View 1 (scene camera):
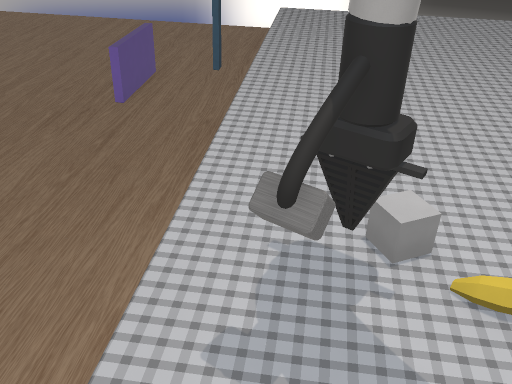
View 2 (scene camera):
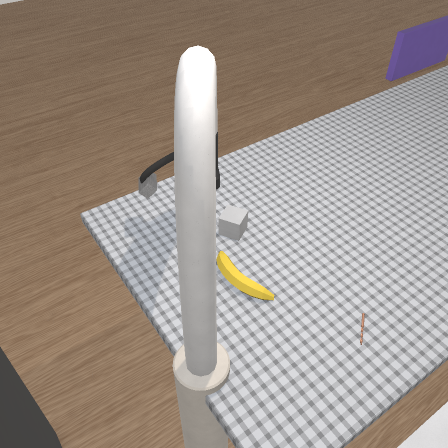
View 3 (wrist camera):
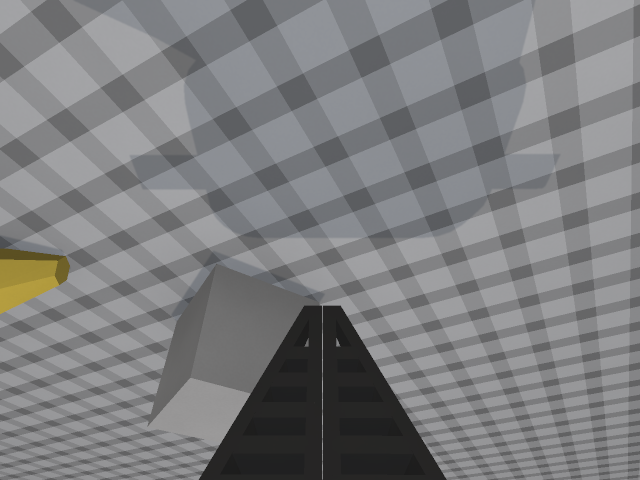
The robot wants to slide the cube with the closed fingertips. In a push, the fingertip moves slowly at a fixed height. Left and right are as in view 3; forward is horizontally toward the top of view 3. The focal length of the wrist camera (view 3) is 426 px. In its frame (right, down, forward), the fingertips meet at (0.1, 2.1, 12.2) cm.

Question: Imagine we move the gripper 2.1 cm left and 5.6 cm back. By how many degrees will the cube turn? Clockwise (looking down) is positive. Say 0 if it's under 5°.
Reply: 22

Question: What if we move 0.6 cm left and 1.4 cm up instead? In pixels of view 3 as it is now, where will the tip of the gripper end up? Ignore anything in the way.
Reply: (298, 358)

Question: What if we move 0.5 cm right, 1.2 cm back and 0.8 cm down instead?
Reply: (338, 311)

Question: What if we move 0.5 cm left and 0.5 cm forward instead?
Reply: (303, 301)

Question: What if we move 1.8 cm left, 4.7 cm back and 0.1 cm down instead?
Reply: (271, 383)

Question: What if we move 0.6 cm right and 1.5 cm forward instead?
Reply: (344, 278)

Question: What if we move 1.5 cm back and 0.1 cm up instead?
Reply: (322, 343)

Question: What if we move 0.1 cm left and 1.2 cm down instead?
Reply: (318, 280)

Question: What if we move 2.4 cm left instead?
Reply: (238, 311)
